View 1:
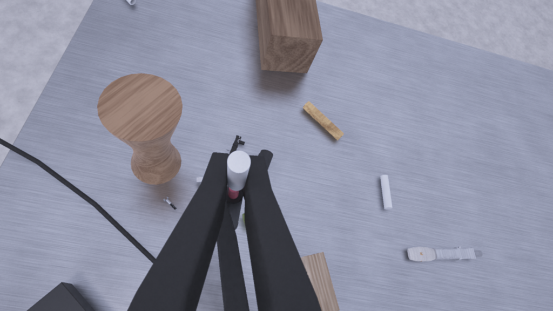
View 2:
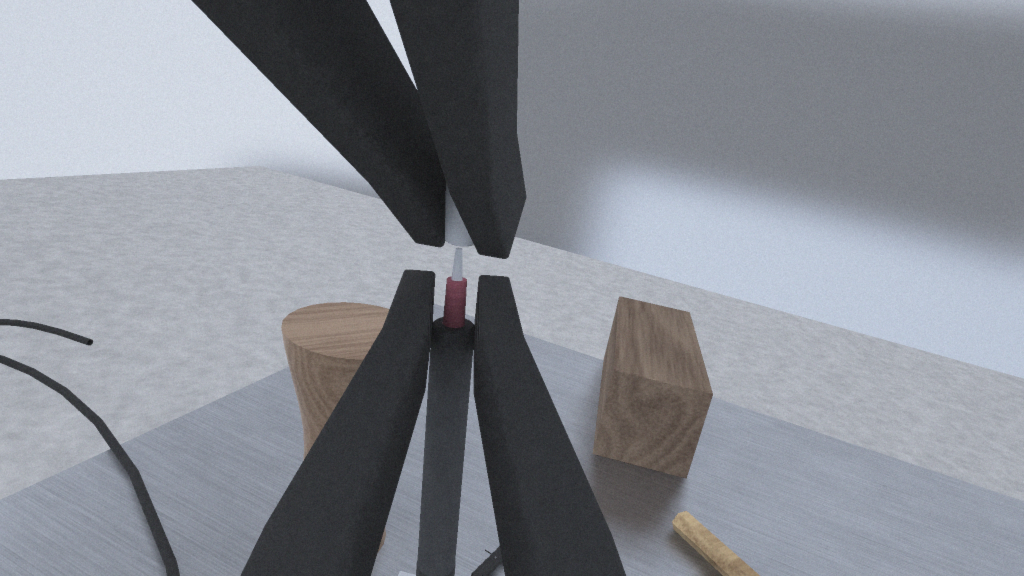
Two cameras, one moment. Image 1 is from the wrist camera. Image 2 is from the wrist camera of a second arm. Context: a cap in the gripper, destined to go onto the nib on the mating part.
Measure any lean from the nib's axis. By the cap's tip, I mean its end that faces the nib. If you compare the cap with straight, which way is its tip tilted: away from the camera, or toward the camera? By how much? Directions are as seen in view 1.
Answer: Away from the camera, 7 degrees

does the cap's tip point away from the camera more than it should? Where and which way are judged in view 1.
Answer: yes

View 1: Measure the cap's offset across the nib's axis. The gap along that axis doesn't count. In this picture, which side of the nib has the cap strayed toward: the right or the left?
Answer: It has strayed toward the right.

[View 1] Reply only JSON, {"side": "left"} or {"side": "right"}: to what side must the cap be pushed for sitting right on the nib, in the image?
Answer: {"side": "left"}
